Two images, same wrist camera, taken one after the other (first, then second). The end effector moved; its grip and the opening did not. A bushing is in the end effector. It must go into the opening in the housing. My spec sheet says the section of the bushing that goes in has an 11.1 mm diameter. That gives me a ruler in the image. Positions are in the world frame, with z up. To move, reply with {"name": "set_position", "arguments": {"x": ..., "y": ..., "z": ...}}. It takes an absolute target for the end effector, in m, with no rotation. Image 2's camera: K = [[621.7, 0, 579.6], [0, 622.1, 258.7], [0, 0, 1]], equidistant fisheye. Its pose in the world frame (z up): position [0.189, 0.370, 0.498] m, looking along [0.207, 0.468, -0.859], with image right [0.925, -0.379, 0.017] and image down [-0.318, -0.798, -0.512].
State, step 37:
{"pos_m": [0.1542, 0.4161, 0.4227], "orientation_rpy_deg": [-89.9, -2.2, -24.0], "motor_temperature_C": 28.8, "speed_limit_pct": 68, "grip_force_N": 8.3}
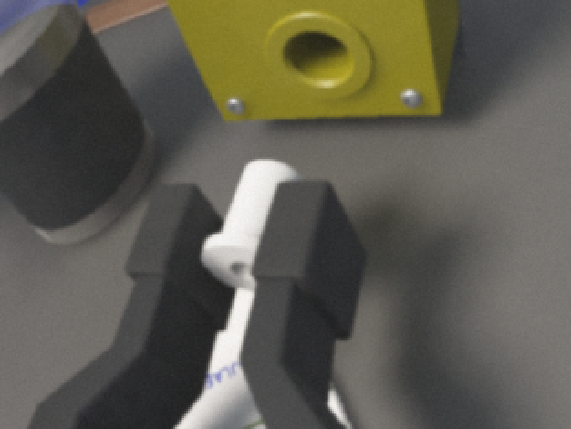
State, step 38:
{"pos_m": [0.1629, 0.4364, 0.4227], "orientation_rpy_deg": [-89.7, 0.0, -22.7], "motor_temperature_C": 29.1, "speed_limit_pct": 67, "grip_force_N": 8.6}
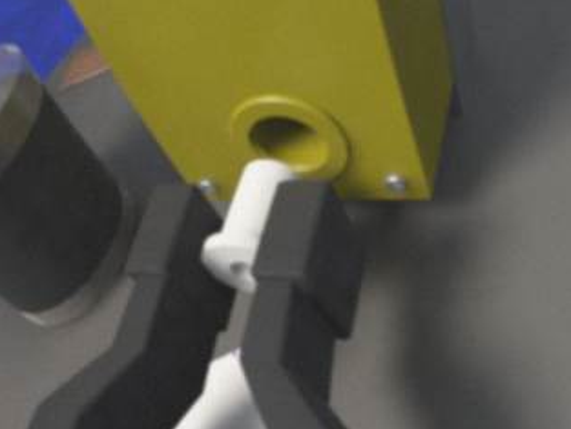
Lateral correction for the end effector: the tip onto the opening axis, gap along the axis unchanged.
{"name": "set_position", "arguments": {"x": 0.1629, "y": 0.4364, "z": 0.4227}}
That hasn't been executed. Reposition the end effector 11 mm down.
{"name": "set_position", "arguments": {"x": 0.1629, "y": 0.4364, "z": 0.4117}}
